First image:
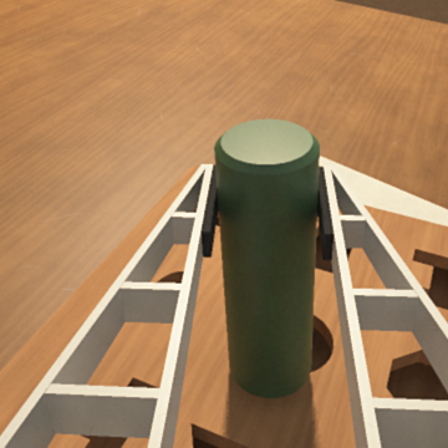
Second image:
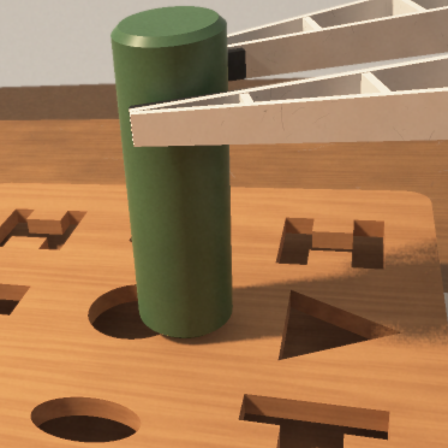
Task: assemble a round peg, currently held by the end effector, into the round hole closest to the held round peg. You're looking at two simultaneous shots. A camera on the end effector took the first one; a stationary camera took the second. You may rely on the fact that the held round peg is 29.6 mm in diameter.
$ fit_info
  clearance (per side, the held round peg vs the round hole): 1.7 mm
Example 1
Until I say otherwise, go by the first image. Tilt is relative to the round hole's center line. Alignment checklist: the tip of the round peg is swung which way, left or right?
right
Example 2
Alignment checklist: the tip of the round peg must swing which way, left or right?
left
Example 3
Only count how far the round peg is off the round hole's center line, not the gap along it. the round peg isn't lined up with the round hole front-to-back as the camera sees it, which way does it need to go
back, away from the camera
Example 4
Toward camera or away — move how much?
16 mm away from the camera.
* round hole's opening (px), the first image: (290, 338)
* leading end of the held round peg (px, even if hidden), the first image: (270, 365)
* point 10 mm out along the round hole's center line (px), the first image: (293, 320)
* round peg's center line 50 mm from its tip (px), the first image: (268, 260)
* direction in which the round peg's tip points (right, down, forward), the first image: [0.05, 0.86, 0.51]
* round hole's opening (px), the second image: (136, 310)
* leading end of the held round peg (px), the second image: (185, 312)
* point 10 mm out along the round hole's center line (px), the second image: (133, 284)
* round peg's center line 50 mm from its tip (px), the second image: (177, 174)
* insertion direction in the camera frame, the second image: [0.14, 0.88, 0.45]
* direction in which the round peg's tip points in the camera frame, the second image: [0.13, 0.84, 0.52]
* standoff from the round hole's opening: 2 mm
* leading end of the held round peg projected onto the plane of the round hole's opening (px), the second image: (186, 318)
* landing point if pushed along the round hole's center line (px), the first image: (269, 370)
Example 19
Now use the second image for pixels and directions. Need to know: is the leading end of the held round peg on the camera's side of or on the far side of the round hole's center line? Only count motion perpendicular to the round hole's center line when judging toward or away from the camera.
camera's side
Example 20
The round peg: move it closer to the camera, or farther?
Farther
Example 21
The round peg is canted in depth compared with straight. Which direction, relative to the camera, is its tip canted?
Away from the camera
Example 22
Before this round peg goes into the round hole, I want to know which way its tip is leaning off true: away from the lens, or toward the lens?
Away from the lens
